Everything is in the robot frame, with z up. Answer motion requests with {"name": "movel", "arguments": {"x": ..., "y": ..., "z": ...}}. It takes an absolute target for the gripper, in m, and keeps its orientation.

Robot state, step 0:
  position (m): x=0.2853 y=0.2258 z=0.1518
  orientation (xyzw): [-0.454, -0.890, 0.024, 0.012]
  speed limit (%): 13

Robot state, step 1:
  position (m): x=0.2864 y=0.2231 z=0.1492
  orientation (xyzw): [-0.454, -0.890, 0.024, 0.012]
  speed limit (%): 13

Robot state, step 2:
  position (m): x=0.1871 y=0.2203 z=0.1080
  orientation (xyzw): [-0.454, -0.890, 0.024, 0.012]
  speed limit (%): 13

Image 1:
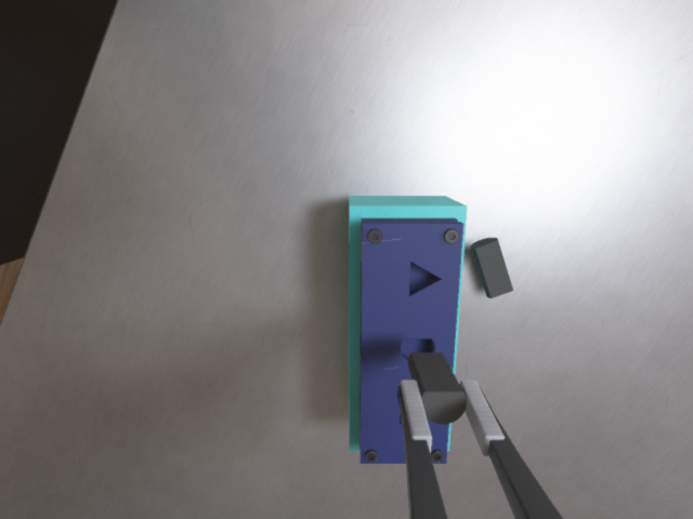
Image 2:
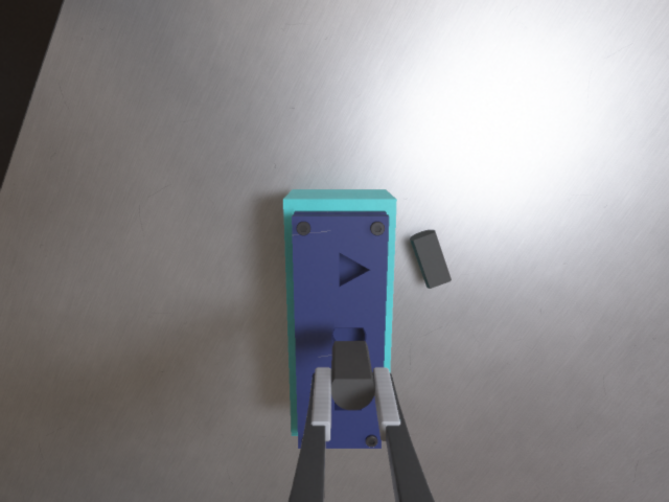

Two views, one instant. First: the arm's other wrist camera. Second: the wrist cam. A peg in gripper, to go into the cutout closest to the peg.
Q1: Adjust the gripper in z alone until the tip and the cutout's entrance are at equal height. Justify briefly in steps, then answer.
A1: Now at x=0.1871 y=0.2203 z=0.1080
Move by x=0.0000 y=0.0000 z=-0.0251
x: 0.1871 + 0.0000 = 0.1871
y: 0.2203 + 0.0000 = 0.2203
z: 0.1080 - 0.0251 = 0.0829
So: {"name": "movel", "arguments": {"x": 0.1871, "y": 0.2203, "z": 0.0829}}
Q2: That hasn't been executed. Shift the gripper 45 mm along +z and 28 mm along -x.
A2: {"name": "movel", "arguments": {"x": 0.1591, "y": 0.2203, "z": 0.1530}}
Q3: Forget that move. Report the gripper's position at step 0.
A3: x=0.2853 y=0.2258 z=0.1518
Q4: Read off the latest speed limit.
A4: 13%
